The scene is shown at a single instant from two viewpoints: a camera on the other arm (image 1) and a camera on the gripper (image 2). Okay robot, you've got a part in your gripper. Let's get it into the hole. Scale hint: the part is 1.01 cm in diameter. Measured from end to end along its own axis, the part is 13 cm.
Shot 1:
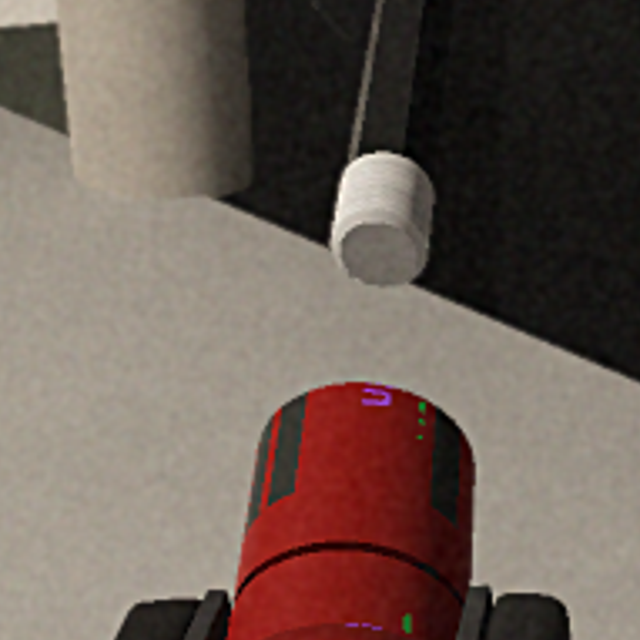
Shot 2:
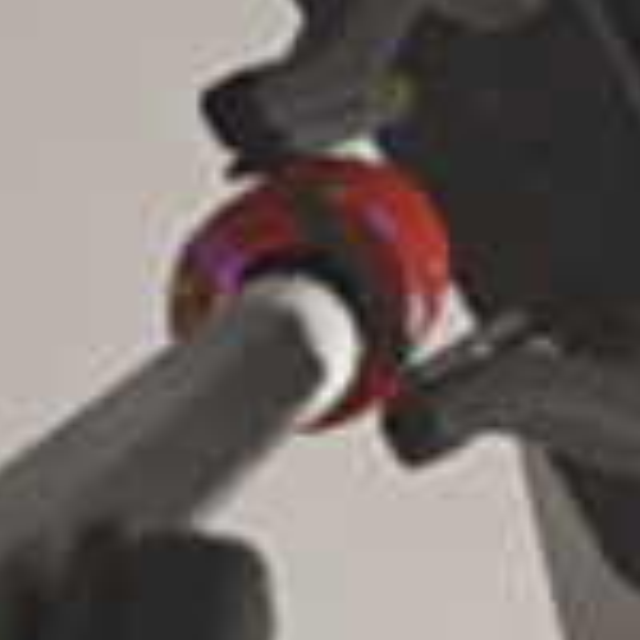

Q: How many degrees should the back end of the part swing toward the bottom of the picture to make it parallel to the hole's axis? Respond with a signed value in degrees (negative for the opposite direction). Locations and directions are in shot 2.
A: 1
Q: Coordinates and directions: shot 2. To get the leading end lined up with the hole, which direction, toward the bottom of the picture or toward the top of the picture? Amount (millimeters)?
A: 1.6 mm down
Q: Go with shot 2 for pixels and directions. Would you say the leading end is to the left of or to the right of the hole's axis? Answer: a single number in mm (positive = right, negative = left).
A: 3.2
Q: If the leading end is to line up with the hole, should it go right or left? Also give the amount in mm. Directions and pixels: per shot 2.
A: 3.2 mm left
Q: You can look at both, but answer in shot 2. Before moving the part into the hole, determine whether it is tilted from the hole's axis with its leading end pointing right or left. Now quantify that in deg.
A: 1° right
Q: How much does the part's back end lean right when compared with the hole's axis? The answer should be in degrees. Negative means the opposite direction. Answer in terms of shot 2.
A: -1
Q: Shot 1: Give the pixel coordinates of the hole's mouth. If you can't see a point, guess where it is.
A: (367, 462)
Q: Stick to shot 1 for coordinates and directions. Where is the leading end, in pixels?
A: (378, 254)
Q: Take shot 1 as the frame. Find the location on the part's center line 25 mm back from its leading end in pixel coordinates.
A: (396, 131)
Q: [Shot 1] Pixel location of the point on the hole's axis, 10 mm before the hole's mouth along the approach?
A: (374, 397)
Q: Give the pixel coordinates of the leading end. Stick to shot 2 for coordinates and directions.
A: (286, 344)
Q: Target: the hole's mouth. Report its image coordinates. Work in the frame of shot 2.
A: (292, 312)
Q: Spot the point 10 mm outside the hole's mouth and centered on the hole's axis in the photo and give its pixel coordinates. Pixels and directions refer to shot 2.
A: (276, 329)
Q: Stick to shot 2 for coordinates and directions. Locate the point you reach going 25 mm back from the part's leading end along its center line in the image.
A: (230, 393)
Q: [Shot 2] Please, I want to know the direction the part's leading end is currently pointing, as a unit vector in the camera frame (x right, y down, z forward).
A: [-0.04, -0.19, 0.98]
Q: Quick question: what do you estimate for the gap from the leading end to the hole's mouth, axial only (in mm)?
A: 29.6
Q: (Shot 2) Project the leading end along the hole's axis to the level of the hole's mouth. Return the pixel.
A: (331, 293)
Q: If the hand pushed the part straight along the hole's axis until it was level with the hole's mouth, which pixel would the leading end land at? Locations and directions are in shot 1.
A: (359, 435)
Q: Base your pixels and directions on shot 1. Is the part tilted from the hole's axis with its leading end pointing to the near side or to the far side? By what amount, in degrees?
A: 1° to the near side
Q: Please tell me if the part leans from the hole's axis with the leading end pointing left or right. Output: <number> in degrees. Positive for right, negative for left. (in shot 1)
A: -1
